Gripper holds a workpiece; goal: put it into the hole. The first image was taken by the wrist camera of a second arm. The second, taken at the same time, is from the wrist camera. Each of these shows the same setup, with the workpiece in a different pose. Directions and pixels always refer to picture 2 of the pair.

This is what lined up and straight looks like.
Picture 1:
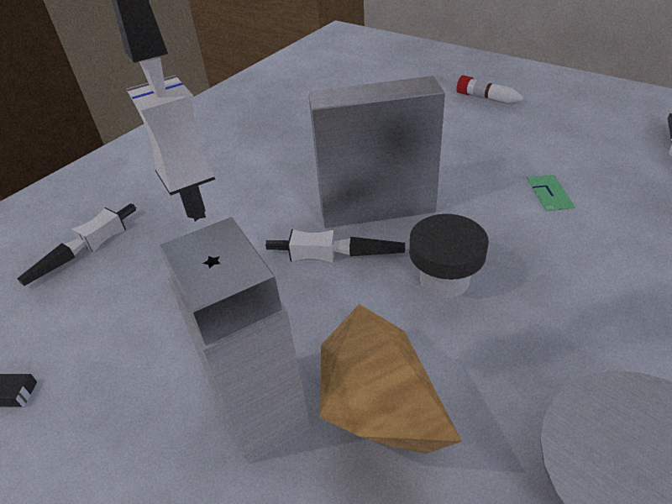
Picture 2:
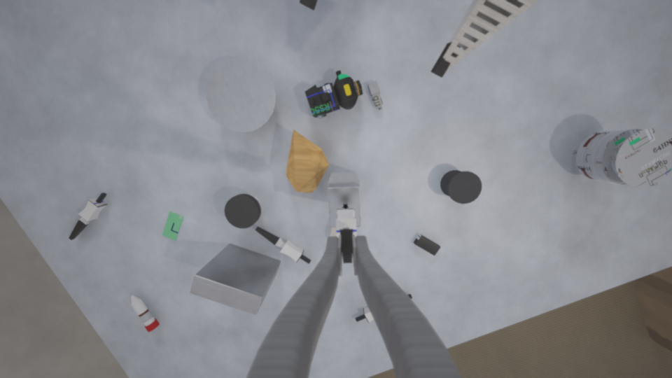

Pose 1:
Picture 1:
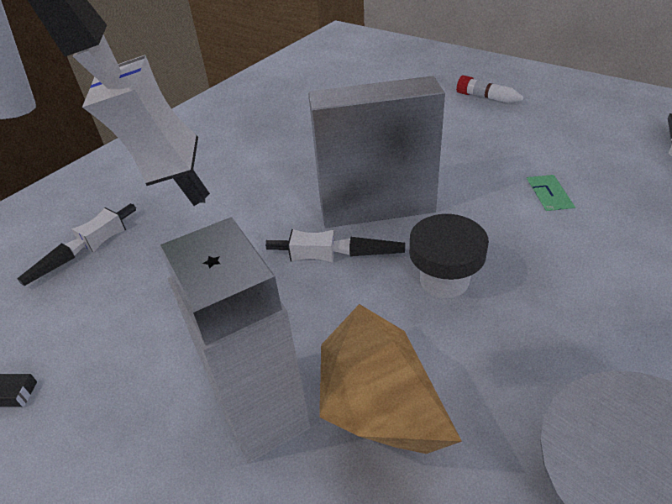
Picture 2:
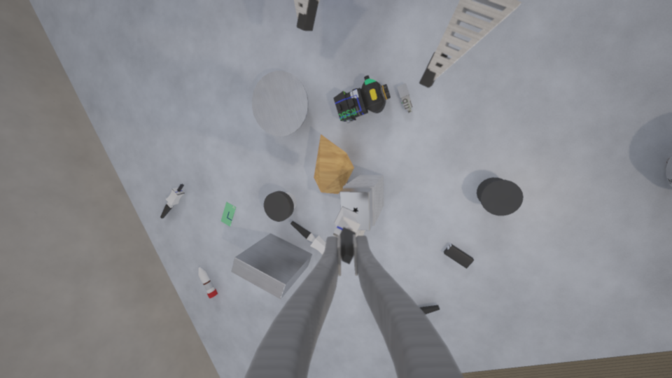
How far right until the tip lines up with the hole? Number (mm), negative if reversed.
1.5

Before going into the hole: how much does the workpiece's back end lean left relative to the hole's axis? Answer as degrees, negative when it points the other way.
-15.7

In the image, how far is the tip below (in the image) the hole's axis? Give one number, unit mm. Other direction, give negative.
-6.4

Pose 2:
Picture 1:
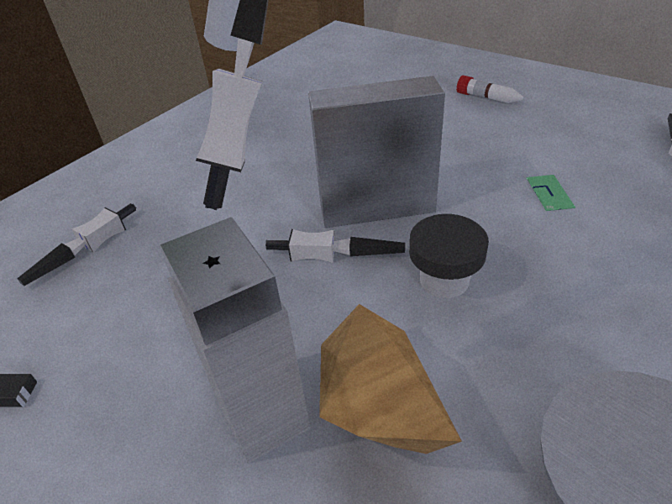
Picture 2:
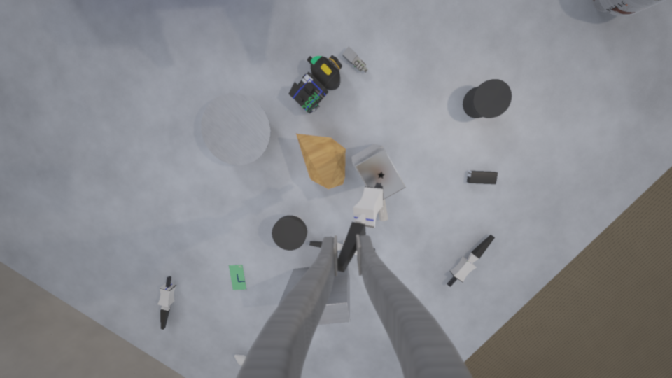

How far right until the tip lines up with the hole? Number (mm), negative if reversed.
3.6

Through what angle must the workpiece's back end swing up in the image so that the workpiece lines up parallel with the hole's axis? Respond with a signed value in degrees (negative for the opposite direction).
21.2

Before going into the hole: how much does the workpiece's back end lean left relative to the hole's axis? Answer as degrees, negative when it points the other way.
19.3

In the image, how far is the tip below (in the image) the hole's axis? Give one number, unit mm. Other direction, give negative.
4.9
